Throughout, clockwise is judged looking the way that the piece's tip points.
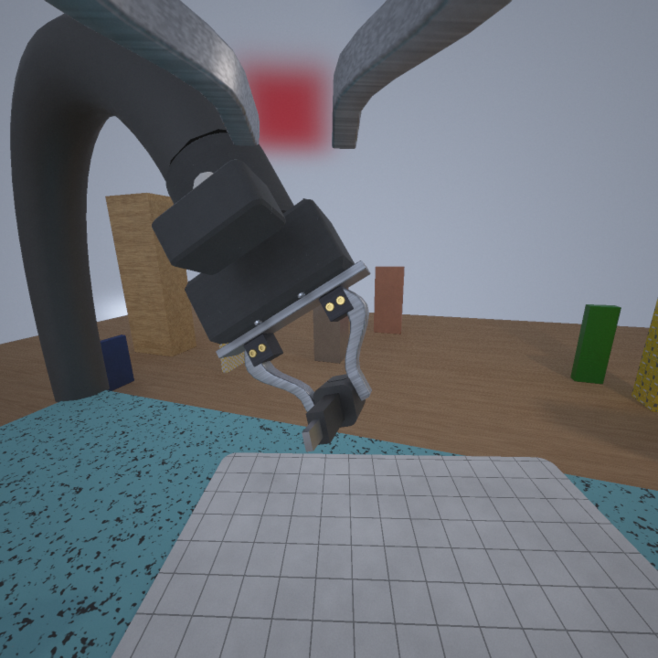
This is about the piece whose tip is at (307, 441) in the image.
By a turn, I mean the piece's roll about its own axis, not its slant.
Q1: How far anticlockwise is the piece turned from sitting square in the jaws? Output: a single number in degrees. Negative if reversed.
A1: +17
